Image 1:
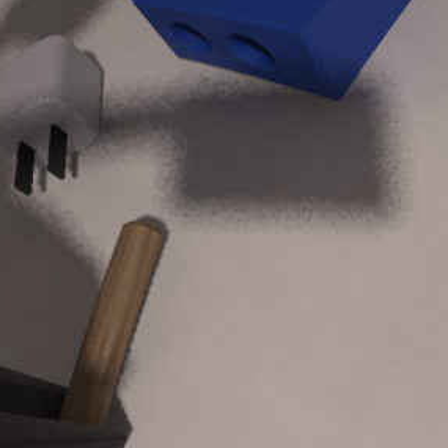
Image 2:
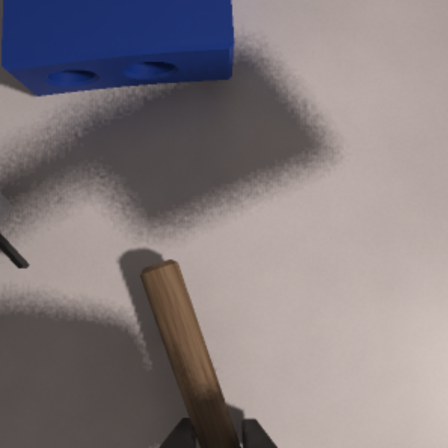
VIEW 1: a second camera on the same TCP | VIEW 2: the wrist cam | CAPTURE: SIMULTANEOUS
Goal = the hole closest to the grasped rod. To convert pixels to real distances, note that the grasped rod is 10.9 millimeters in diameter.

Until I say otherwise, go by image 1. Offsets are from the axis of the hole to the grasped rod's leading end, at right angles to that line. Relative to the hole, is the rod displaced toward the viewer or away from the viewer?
Away from the viewer

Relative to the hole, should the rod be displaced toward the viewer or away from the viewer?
Toward the viewer

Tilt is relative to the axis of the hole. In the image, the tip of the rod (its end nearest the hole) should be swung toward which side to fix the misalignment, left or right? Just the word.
right

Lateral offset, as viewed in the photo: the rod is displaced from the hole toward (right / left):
Right

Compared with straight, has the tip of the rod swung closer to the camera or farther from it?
farther
